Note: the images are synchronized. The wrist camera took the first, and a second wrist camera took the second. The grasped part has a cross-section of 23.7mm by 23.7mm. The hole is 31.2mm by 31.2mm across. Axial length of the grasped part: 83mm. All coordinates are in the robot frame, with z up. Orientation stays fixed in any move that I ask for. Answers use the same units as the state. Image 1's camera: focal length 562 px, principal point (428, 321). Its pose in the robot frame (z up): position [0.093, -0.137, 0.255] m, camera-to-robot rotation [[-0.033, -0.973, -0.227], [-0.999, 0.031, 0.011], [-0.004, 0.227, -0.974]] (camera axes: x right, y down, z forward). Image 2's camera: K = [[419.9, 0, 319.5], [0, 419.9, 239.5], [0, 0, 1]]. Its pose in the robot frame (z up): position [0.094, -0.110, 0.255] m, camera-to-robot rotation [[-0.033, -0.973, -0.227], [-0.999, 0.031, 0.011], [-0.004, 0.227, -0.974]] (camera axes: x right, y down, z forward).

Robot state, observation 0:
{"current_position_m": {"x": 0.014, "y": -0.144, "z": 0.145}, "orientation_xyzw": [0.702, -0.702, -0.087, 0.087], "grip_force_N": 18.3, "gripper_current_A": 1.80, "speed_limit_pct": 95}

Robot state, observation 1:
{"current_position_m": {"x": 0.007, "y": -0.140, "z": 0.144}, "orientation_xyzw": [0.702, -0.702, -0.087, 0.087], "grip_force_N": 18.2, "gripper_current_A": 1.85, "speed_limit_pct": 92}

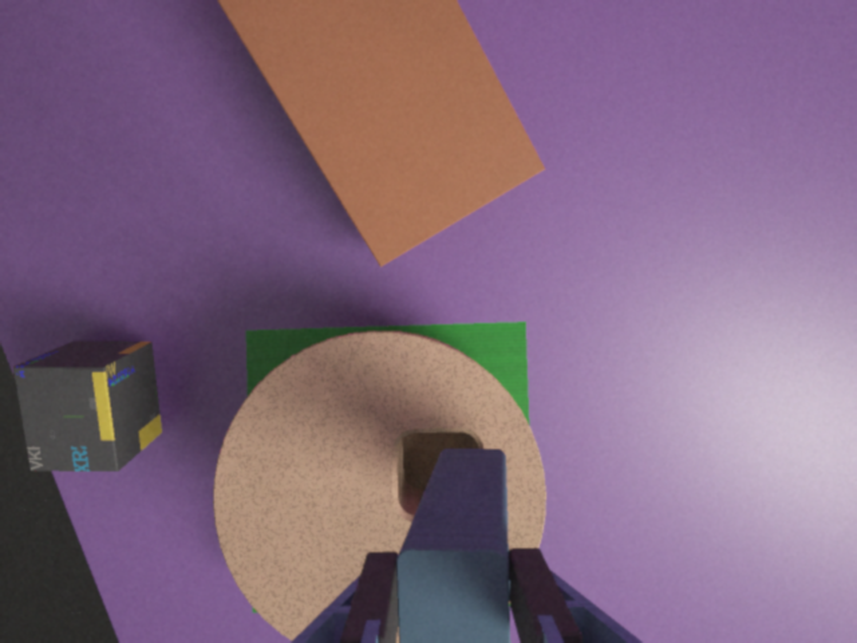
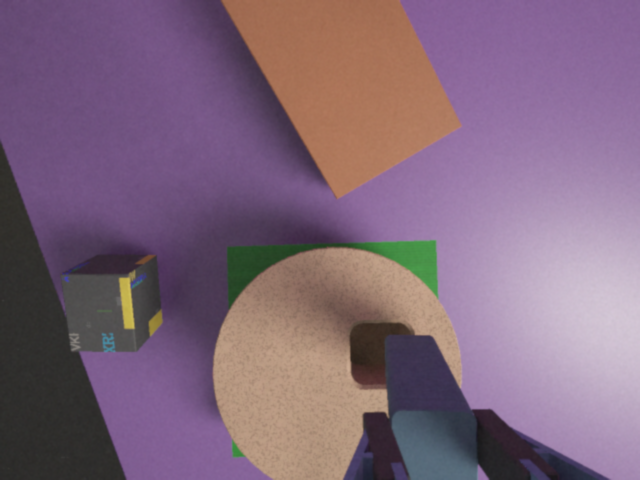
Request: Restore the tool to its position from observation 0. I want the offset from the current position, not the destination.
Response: {"x": 0.007, "y": -0.004, "z": 0.001}
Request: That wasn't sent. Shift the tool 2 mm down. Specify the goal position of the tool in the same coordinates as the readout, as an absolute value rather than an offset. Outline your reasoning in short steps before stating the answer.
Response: Now at {"x": 0.007, "y": -0.140, "z": 0.144}
Move by {"x": 0.000, "y": 0.000, "z": -0.002}
x: 0.007 + 0.000 = 0.007
y: -0.140 + 0.000 = -0.140
z: 0.144 - 0.002 = 0.142
Answer: {"x": 0.007, "y": -0.140, "z": 0.142}
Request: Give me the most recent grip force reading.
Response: 18.2 N
